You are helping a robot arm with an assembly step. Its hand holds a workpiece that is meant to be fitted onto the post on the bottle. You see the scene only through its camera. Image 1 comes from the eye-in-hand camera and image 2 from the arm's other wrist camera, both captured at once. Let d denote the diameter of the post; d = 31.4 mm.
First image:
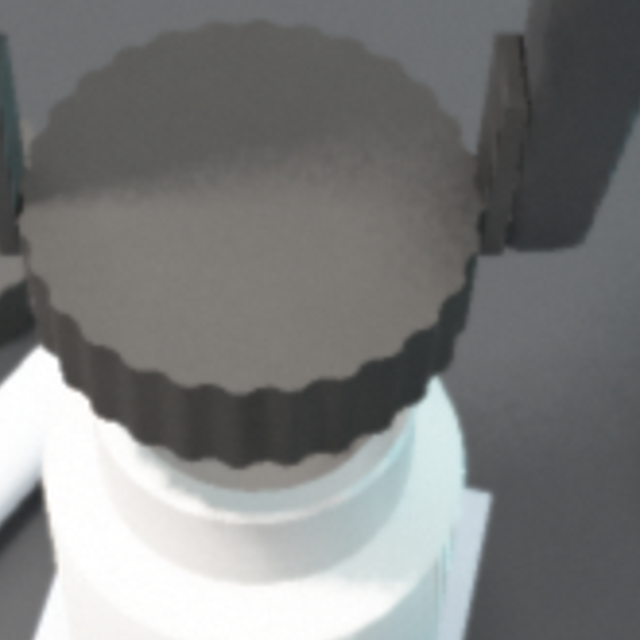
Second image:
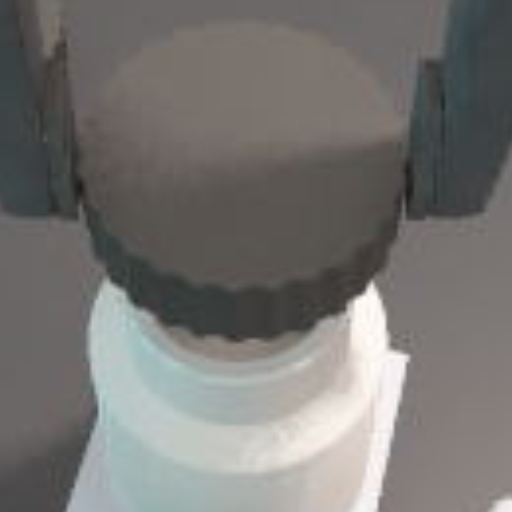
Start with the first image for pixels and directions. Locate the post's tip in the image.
[255, 370]
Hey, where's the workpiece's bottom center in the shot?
[249, 274]
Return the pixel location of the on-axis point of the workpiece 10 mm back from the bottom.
[250, 206]
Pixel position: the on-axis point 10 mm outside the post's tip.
[255, 311]
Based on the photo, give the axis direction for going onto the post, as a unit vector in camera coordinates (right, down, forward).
[0.00, 0.61, 0.79]
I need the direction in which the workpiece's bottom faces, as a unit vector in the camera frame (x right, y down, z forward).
[0.00, 0.61, 0.79]
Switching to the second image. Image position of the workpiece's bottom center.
[242, 202]
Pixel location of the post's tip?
[238, 274]
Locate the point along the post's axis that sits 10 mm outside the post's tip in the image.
[238, 233]
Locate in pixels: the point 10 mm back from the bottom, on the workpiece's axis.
[242, 155]
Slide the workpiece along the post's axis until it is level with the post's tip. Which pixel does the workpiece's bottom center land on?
[242, 271]
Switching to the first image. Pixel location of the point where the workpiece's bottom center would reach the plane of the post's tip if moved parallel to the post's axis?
[249, 373]
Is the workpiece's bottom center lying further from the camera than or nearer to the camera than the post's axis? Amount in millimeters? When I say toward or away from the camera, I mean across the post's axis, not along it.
nearer, 0.4 mm
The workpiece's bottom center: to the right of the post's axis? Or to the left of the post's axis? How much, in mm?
left, 0.5 mm
